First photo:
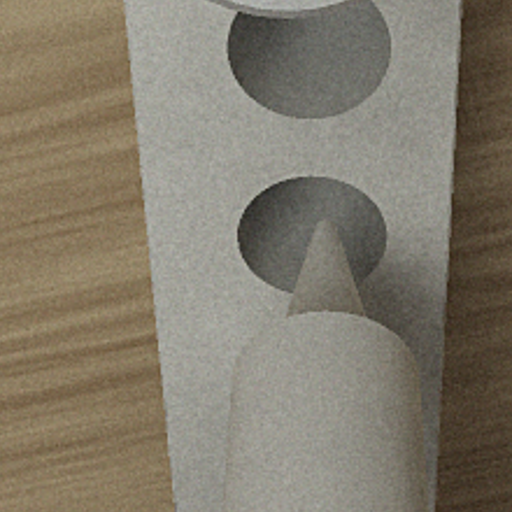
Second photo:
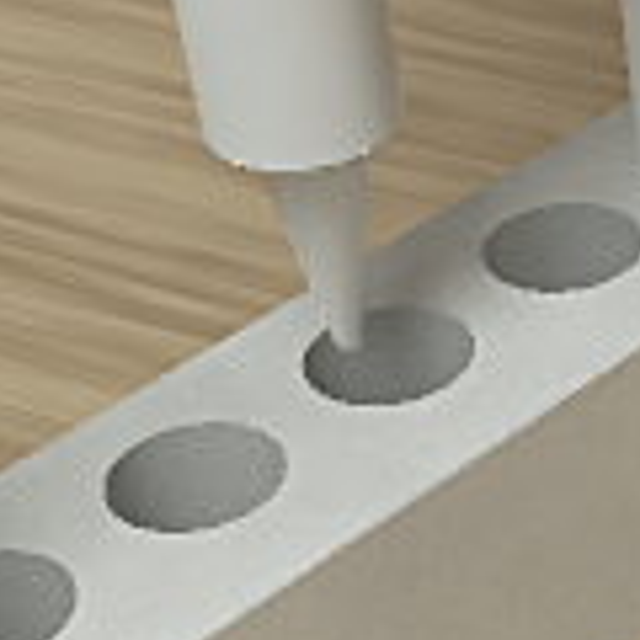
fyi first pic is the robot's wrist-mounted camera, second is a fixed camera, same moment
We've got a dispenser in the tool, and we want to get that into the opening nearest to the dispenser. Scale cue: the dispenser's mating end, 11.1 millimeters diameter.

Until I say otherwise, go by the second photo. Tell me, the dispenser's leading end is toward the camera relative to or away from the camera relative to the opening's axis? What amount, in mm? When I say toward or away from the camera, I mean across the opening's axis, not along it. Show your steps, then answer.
The second photo: tip at (348, 343), opening at (389, 355)
The first photo: tip at (325, 228), opening at (312, 237)
Let g be the gap along the axis, d the offset away from the second photo's camera, and s the offset to the right in the second photo
s ≈ -3.5 mm
In the second photo it looks 1.7 mm out along the axis: 0.83 g + 0.56 d = 1.7
In the first photo it looks 1.4 mm across the axis (right is positive): 0.82 d - 0.57 s = 1.4
Solving: g = 2.5 mm, d = -0.7 mm
Answer: 0.7 mm toward
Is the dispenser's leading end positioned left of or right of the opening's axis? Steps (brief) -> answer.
Tip at (348, 343), opening at (389, 355)
Gap along the axis ≈ 2.6 mm
Pushed straight in, it lands at (353, 365)
Its miss has a component of 37.2 px left
Scale that way ≈ 10.61 px/mm
Offset = 37.2 / 10.61 = 3.5 mm
Answer: left
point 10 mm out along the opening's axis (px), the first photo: (311, 295)
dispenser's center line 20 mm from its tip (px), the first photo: (325, 351)
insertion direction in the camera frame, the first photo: [0.00, -0.63, 0.78]
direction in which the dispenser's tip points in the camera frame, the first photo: [0.00, -0.63, 0.78]
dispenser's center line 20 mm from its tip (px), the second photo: (313, 162)
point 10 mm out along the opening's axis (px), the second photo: (372, 268)
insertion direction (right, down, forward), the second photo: [0.02, 0.76, 0.64]
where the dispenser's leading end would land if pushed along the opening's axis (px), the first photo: (325, 214)
